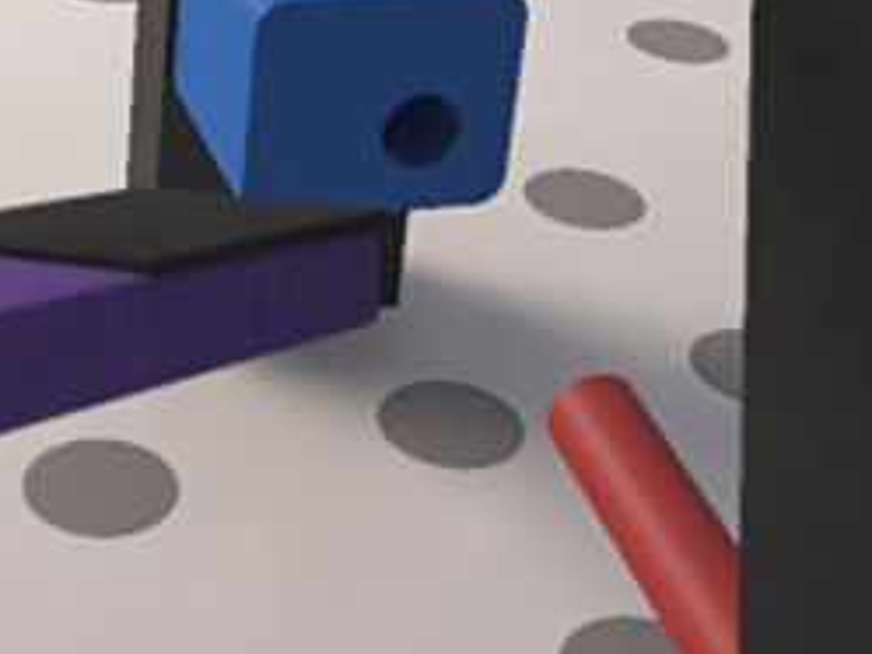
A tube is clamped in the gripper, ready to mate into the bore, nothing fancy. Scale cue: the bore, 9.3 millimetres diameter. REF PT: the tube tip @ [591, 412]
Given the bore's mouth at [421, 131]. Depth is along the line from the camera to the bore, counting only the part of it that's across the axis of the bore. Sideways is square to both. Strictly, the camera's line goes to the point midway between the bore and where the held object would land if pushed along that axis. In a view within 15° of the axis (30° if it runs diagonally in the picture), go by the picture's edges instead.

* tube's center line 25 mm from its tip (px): [717, 611]
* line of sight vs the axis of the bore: 36°
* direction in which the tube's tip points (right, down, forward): [-0.25, -0.44, 0.86]
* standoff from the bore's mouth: 45.5 mm
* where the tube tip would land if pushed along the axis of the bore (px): [415, 169]
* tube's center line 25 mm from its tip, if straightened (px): [723, 595]

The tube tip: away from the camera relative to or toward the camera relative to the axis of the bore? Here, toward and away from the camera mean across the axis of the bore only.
away

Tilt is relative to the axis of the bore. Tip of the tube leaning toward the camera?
Yes

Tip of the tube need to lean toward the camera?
No

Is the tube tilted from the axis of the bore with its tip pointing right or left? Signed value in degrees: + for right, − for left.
3
